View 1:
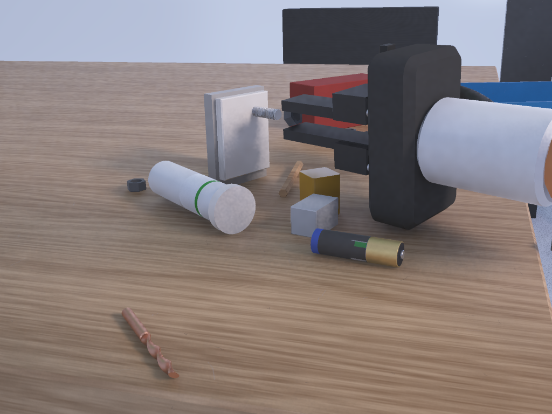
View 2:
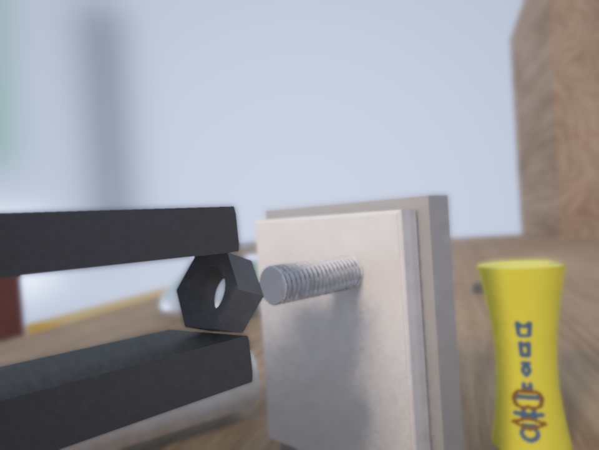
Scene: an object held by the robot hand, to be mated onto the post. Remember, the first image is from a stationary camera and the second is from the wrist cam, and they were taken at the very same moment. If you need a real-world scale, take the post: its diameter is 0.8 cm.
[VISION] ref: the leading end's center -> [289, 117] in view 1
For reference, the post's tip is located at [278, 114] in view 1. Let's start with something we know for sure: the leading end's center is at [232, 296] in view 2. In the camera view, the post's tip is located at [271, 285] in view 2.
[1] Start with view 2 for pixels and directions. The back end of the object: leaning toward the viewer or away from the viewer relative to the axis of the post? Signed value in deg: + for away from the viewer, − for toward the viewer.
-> -13

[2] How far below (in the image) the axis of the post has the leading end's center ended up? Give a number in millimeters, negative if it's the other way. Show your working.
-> Leading end at [232, 296], post at [271, 285]
Gap along the axis ≈ 10.2 mm
Pushed straight on, it lands at [274, 288]
Its miss has a component of 3.3 px toward the bottom of the picture
Scale that way ≈ 5.19 px/mm
Offset = 3.3 / 5.19 = 0.6 mm
Answer: 0.6

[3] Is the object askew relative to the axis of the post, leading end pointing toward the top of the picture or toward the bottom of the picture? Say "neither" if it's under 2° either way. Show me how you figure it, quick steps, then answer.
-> Leading end at [232, 296]
10 mm back along its center line: [192, 286]
If it were straight, that would be at [184, 305]
The difference has a component of 17.4 px toward the top of the picture
At about 6.11 px/mm, that's 17.4 / 6.11 = 2.8 mm
Its back end leans asin(2.8 / 10) = 16° that way, so its leading end points toward the bottom of the picture
Answer: Down

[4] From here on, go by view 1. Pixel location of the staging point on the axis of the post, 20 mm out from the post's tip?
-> [298, 118]

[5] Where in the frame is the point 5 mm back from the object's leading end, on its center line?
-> [294, 115]

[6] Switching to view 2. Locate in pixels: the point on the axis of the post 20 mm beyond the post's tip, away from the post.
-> [182, 301]

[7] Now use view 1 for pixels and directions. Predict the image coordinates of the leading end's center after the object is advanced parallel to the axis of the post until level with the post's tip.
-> [279, 115]

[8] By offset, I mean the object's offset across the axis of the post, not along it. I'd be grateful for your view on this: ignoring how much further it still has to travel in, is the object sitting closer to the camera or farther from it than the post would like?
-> farther
